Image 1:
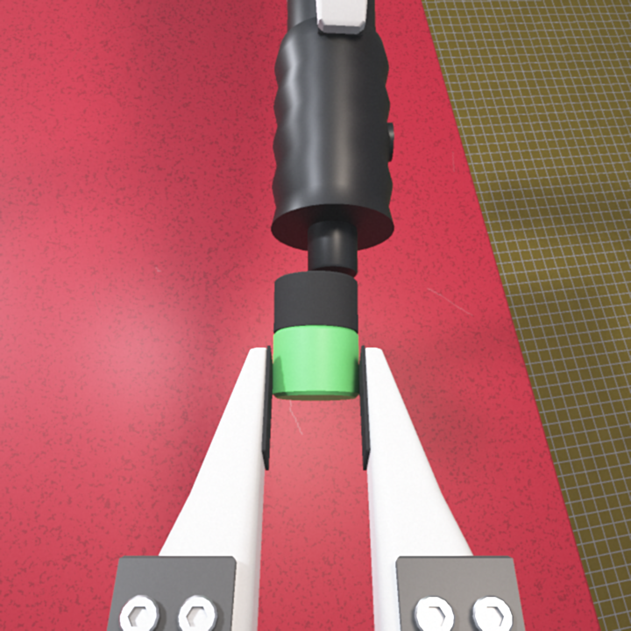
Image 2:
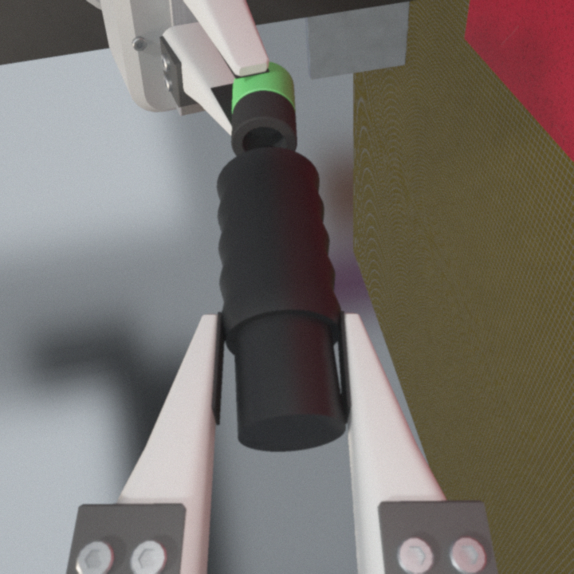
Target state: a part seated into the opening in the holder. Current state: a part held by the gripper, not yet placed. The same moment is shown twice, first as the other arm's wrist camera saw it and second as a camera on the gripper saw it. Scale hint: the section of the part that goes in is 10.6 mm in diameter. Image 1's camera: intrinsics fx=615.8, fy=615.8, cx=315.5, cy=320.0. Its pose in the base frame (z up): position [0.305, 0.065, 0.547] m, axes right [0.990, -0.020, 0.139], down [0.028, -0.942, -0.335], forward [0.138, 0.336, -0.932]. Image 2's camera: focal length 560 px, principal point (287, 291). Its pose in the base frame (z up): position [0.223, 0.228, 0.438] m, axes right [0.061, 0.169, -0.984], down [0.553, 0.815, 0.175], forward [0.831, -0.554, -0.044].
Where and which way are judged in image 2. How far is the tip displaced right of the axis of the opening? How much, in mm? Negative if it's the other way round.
0.4

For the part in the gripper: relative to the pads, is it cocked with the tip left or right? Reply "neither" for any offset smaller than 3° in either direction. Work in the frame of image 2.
Left

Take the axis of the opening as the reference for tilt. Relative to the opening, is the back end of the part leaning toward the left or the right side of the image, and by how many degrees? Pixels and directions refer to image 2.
Toward the right side, 3.3 degrees

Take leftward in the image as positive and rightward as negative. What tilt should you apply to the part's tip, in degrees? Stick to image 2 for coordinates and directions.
-3.3°

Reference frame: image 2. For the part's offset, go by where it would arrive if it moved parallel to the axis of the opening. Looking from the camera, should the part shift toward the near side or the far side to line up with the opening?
Near side
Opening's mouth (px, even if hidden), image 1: (315, 281)
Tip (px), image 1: (332, 274)
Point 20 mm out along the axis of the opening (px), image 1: (315, 191)
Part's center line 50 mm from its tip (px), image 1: (331, 68)
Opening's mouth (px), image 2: (264, 144)
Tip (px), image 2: (265, 159)
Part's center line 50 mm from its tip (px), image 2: (281, 322)
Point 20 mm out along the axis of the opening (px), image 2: (264, 201)
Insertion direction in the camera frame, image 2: [-0.03, -0.83, 0.56]
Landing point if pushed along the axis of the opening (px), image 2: (265, 154)
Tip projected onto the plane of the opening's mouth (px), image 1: (332, 282)
